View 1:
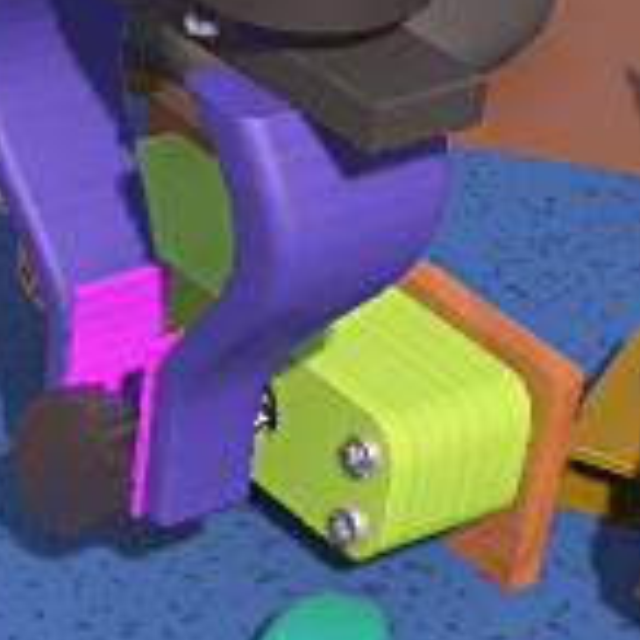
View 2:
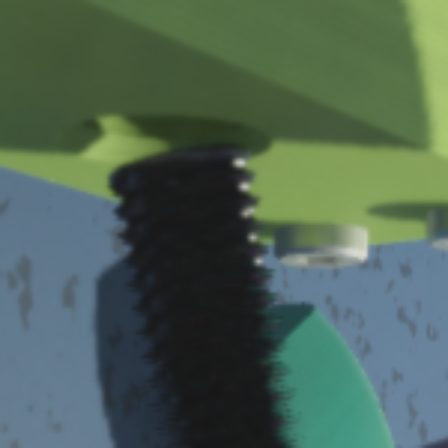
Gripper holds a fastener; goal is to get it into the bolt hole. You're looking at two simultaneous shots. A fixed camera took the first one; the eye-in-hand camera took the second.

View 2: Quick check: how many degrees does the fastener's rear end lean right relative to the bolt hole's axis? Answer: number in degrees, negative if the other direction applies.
11

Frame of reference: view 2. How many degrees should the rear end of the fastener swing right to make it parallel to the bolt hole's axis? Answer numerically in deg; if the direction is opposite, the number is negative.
-11

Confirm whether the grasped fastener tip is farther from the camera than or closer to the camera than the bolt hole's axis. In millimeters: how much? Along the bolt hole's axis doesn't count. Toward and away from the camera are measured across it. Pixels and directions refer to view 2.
Farther, 0.4 mm

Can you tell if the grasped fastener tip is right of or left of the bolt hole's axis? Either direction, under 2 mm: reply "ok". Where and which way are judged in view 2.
ok
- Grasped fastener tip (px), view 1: (251, 405)
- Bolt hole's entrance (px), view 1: (252, 403)
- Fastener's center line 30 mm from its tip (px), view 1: (106, 450)
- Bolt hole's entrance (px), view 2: (163, 142)
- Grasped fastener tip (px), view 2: (178, 160)
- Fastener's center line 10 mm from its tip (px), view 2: (214, 349)
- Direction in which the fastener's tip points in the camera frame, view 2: [-0.19, -0.98, -0.07]
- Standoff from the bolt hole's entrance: 0.9 mm
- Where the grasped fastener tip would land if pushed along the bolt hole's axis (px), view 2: (178, 144)
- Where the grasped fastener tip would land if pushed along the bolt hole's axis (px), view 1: (256, 404)

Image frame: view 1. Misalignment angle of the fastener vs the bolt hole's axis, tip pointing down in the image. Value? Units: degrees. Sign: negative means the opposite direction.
0

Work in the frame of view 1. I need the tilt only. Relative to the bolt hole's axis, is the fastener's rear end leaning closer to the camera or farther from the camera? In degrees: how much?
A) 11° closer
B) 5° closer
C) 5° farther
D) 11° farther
A

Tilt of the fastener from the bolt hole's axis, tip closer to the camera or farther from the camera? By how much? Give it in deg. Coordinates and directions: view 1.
Farther, 11°

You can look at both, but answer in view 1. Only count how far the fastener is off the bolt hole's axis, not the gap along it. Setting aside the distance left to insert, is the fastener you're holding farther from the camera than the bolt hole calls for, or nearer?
Nearer

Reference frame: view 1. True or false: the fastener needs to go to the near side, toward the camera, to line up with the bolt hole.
False
